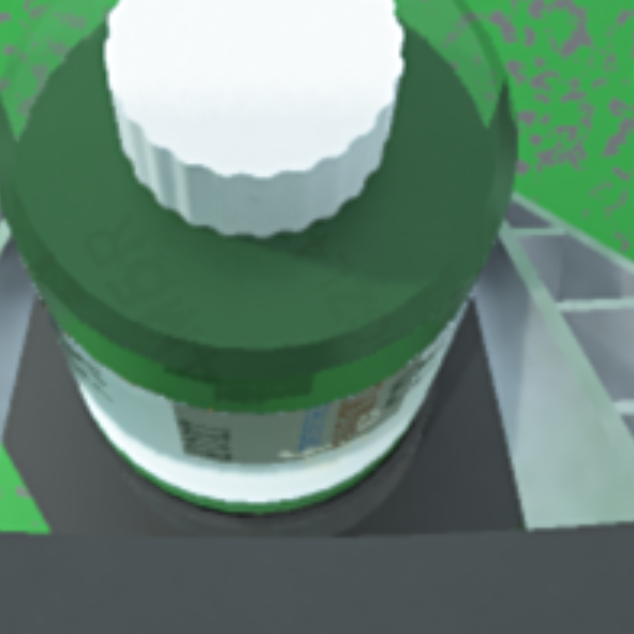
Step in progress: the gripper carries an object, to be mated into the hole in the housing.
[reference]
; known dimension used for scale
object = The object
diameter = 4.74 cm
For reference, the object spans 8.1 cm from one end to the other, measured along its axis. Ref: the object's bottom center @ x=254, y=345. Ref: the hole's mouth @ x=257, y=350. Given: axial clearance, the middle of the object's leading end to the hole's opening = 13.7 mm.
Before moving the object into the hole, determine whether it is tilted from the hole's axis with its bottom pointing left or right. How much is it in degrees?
3° left
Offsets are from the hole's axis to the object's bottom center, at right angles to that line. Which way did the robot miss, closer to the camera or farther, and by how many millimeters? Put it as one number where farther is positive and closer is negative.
-3.2 mm
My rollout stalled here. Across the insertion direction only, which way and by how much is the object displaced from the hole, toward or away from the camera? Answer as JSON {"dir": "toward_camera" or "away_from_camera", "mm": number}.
{"dir": "toward_camera", "mm": 3.2}
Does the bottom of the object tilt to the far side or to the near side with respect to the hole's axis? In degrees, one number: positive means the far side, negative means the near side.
0
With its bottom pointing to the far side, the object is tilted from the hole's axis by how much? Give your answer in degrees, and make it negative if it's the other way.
0
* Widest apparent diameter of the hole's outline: 342 px
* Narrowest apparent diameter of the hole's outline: 321 px
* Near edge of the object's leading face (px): x=278, y=498
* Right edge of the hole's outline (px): x=426, y=323
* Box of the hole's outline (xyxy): [88, 195, 429, 517]
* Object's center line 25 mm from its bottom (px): x=254, y=283
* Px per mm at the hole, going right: 6.8
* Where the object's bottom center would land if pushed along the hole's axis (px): x=258, y=371
